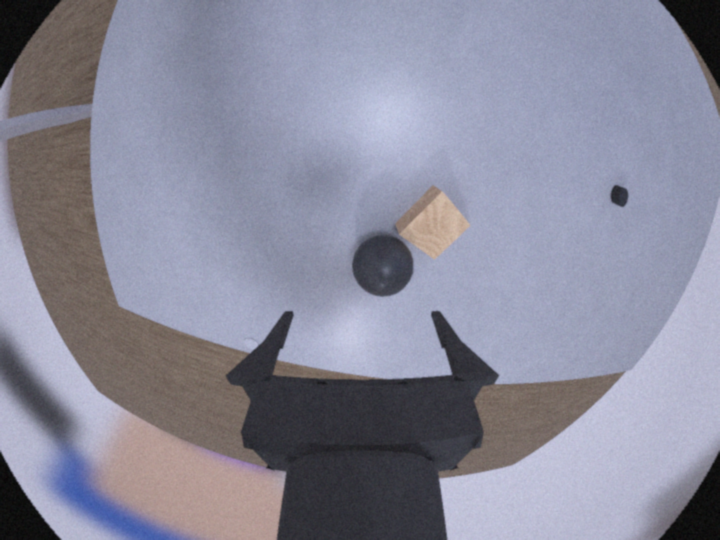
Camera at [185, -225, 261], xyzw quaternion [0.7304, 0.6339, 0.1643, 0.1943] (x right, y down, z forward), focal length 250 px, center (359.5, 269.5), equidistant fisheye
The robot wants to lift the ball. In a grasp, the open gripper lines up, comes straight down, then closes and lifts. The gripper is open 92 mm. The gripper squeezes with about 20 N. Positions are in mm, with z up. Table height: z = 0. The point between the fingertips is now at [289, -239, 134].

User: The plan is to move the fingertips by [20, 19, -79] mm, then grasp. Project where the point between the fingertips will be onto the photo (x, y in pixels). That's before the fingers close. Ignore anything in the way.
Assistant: [384, 274]

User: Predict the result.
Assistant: It slips out of the fingers as they lift.

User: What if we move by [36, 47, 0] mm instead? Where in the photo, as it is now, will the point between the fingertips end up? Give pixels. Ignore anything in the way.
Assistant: [431, 342]

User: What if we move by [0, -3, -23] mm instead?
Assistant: [357, 294]

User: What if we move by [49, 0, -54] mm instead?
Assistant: [369, 317]

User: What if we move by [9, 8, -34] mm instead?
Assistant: [374, 293]
